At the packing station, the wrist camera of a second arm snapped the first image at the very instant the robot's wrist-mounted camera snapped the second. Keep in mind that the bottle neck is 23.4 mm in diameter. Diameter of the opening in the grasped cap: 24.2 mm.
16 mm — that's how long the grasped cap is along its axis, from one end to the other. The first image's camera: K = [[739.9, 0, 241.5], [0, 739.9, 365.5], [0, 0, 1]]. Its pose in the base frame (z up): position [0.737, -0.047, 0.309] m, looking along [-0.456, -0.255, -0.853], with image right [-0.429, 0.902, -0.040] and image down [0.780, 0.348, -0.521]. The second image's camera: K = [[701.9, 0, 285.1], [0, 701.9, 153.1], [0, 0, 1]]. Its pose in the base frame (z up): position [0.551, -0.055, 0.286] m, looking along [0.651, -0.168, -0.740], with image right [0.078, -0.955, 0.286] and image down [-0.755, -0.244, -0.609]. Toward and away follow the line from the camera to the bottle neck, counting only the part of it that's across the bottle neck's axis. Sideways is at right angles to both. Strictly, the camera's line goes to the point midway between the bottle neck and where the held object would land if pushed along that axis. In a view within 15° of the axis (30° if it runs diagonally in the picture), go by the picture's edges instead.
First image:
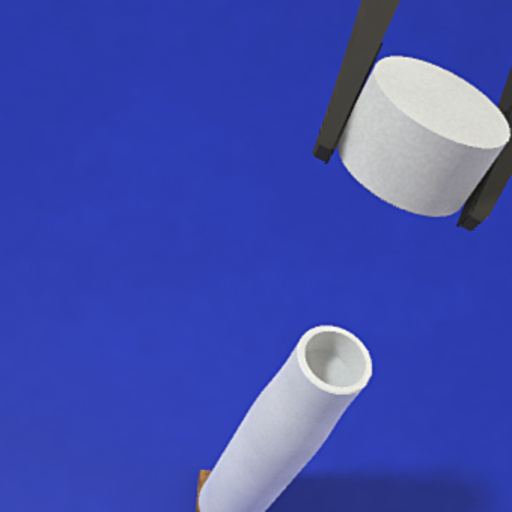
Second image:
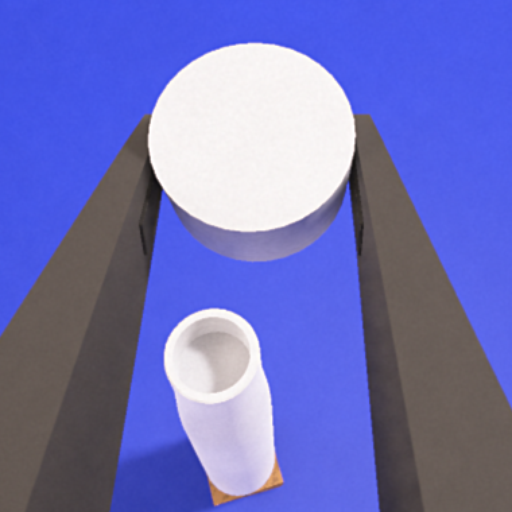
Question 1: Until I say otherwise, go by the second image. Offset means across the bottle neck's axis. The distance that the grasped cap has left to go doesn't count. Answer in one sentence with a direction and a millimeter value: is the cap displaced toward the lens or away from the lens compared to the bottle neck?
It is displaced 2.5 mm away from the lens.
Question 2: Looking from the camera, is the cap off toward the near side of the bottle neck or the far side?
Far side
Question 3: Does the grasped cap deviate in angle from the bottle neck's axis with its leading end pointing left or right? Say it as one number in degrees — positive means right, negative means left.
3
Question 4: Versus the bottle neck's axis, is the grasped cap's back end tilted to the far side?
no
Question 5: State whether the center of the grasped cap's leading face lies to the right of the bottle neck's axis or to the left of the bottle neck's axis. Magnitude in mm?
right, 14.4 mm
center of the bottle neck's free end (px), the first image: [335, 358]
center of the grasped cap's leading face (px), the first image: [400, 170]
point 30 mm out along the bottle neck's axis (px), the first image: [377, 300]
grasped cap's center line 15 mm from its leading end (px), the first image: [439, 106]
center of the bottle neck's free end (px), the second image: [211, 353]
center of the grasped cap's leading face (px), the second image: [257, 174]
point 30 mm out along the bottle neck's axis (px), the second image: [199, 307]
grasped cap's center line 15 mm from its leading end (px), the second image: [252, 136]
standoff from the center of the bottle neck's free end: 73.9 mm
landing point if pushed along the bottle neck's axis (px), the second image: [267, 333]
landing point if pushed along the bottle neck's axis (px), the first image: [288, 352]
